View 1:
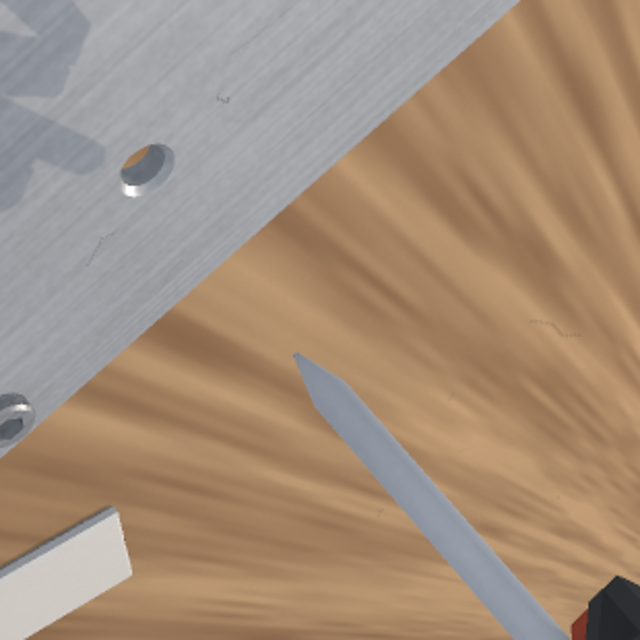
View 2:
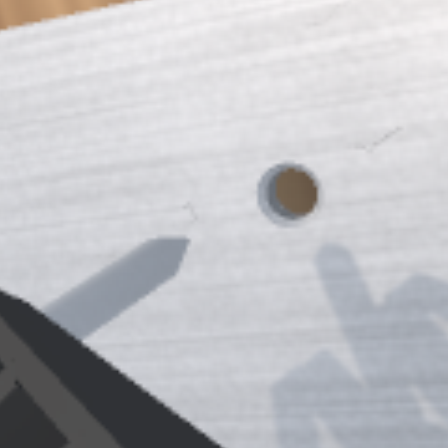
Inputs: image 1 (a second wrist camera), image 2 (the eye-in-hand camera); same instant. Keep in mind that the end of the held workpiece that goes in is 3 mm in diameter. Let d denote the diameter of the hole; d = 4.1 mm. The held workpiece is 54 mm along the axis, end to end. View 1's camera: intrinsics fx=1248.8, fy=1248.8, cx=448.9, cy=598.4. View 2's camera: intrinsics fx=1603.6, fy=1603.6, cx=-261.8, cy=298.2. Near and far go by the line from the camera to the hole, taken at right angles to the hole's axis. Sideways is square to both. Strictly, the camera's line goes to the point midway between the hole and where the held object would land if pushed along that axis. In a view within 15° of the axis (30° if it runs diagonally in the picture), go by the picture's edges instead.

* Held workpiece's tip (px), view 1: (295, 354)
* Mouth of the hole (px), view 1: (146, 170)
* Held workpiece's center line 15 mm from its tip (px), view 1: (415, 492)
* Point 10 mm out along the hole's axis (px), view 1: (217, 258)
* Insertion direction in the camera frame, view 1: [-0.61, -0.76, 0.23]
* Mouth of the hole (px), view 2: (289, 195)
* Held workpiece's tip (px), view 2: (186, 240)
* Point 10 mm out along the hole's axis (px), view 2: (242, 220)
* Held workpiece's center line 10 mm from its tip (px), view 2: (122, 283)
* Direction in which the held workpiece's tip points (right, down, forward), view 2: [0.62, -0.30, 0.73]
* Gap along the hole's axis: 20.2 mm
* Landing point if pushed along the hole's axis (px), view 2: (288, 187)
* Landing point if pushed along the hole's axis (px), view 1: (150, 174)

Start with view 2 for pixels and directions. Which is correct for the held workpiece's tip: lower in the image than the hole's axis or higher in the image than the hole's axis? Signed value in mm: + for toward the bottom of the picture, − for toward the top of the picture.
-0.6

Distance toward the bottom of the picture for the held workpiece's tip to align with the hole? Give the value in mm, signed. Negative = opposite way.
0.6

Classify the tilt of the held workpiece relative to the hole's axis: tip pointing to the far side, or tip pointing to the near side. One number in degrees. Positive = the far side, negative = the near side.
-3

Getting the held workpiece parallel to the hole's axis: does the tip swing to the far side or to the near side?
Far side

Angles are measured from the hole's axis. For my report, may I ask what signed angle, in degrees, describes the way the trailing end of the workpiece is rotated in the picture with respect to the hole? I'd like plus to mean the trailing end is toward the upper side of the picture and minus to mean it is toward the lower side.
-3°

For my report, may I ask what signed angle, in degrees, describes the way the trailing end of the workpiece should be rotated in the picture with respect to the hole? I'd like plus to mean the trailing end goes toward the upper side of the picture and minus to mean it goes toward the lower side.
+3°
